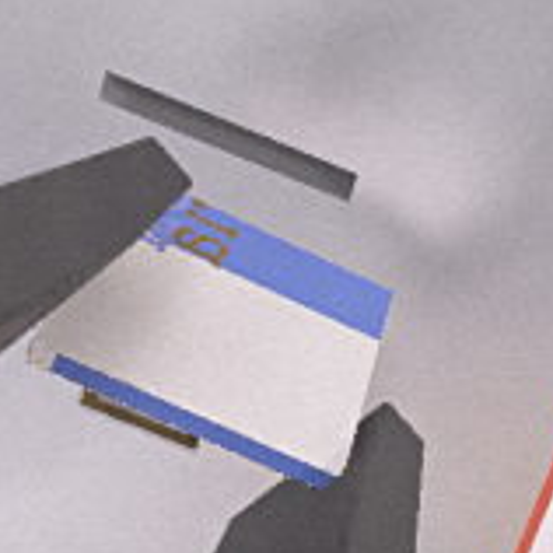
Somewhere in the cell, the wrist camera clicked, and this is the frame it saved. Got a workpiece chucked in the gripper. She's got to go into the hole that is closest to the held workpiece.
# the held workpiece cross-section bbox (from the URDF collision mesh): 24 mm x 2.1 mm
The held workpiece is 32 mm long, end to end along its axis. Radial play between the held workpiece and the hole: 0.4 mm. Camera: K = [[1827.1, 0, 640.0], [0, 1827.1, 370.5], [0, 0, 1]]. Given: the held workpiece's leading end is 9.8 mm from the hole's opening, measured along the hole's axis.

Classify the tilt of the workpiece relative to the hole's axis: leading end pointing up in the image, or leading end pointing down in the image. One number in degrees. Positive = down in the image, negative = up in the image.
-6.6
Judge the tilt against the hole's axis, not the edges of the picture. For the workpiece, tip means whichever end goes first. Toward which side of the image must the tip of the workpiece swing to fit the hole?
Right
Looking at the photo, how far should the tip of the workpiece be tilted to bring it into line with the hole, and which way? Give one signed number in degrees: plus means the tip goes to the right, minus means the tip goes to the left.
6.5°
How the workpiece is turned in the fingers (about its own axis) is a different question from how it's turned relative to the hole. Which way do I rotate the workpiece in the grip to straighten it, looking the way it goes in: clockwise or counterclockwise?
clockwise
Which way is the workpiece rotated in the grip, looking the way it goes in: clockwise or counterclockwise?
counterclockwise
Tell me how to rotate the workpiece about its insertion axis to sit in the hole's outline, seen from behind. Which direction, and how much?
Counterclockwise, 7.1 degrees
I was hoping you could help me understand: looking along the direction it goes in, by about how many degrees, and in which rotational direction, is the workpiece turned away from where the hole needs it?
7.1° clockwise
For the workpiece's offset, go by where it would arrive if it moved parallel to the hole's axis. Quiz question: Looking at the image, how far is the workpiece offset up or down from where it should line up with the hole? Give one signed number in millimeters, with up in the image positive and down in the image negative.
-6.9 mm
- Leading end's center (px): (264, 241)
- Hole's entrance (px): (228, 136)
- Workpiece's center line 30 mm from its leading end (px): (191, 406)
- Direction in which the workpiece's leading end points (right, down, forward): [0.00, -0.47, 0.88]
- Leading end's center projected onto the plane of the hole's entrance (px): (296, 210)
